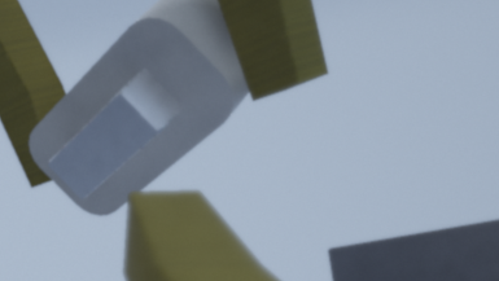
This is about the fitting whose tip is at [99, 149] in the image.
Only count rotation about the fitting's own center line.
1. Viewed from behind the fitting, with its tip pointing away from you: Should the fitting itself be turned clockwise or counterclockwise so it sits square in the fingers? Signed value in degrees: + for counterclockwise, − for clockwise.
+16

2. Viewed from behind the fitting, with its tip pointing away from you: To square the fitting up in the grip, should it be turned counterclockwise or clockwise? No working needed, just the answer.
counterclockwise

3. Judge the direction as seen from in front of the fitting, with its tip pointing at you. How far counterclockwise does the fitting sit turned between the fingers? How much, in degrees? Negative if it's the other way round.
+16

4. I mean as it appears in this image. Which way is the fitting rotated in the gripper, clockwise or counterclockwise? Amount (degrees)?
counterclockwise, 16 degrees
